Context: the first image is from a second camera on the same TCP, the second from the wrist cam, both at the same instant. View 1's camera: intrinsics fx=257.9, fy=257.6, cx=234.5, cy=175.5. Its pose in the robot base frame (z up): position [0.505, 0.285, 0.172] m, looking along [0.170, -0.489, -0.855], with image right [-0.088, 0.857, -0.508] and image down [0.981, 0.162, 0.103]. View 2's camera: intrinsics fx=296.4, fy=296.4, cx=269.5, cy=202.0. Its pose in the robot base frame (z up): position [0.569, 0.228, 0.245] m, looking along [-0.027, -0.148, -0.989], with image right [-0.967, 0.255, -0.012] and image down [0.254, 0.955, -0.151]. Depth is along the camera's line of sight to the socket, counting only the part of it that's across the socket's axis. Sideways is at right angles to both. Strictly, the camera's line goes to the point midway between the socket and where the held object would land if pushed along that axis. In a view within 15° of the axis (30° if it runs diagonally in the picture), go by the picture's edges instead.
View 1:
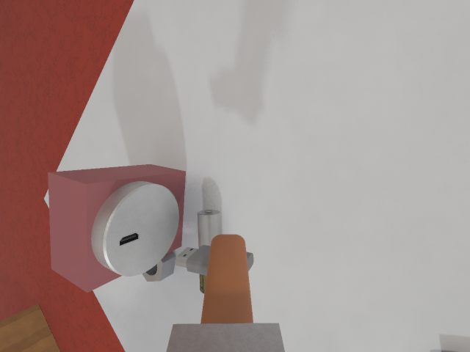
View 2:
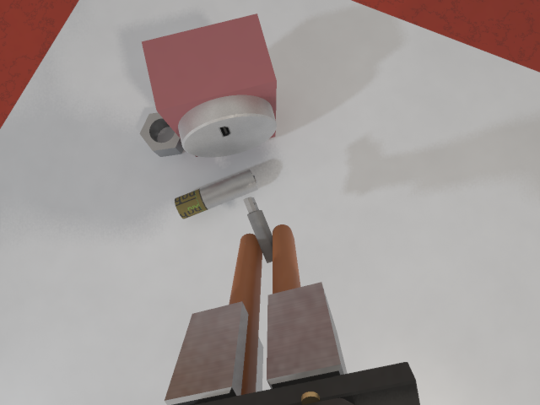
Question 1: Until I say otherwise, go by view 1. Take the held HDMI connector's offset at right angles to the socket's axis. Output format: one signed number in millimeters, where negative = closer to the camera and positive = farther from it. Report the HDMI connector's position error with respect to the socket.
-2.2
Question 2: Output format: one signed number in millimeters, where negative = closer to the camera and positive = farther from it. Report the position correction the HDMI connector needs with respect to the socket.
2.2
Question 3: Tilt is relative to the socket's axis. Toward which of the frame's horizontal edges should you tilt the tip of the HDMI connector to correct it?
Toward the top edge
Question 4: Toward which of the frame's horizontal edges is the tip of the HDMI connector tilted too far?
Toward the bottom edge
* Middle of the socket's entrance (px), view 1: [129, 238]
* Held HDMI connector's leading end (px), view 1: [182, 254]
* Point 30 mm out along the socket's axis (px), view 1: [162, 252]
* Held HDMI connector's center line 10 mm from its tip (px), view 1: [197, 257]
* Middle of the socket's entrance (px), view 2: [225, 131]
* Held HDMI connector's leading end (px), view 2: [249, 198]
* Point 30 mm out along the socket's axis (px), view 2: [236, 175]
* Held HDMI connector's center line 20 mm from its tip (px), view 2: [261, 228]
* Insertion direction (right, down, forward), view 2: [-0.25, -0.96, 0.15]
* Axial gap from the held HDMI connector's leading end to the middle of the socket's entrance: 45.6 mm
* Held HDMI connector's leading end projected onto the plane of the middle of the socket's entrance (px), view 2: [231, 129]
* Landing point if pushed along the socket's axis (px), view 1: [129, 233]
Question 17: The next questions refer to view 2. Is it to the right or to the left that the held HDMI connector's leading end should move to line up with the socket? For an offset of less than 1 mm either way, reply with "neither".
Left
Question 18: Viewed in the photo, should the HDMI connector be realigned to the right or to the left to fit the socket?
Left
